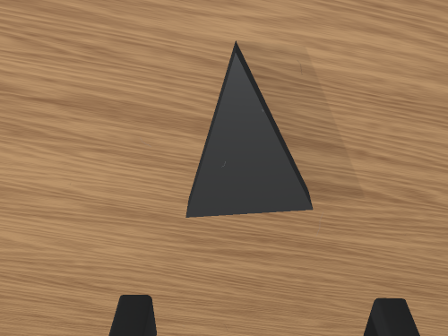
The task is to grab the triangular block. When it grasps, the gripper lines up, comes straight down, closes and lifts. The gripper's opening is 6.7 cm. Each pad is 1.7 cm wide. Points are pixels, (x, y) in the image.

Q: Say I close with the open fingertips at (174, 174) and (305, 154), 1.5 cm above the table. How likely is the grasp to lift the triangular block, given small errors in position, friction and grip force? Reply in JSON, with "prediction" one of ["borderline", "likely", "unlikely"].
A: {"prediction": "borderline"}
